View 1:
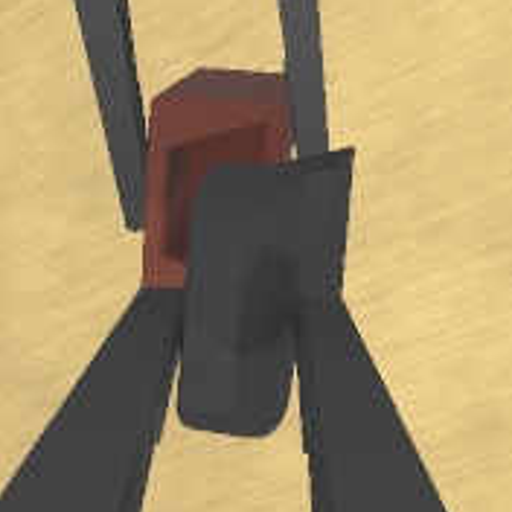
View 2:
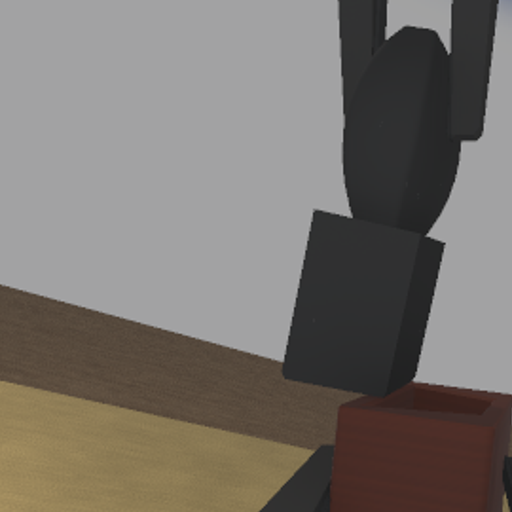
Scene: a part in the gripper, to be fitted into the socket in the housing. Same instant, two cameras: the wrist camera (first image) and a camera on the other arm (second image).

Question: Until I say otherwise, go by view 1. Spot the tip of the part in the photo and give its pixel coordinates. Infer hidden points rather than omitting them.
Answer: (301, 224)
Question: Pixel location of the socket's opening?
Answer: (212, 206)
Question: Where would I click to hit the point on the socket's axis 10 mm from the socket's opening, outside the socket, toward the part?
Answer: (205, 219)
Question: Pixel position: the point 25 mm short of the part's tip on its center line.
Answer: (277, 254)
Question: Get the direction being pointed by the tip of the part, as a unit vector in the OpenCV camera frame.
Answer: [0.19, -0.07, 0.98]
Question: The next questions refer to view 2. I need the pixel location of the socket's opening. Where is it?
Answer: (439, 399)
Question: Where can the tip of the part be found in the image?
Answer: (359, 378)
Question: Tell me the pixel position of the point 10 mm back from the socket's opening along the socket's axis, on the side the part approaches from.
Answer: (444, 350)
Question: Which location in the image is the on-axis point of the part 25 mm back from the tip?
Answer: (384, 262)
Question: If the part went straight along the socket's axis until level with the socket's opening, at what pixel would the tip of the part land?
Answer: (358, 387)
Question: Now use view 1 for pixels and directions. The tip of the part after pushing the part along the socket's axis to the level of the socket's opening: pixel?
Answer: (301, 221)
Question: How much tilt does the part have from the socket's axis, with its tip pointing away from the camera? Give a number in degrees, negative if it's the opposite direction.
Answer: 1
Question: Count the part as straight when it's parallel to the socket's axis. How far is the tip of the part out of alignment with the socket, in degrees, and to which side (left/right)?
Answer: 8 degrees, right
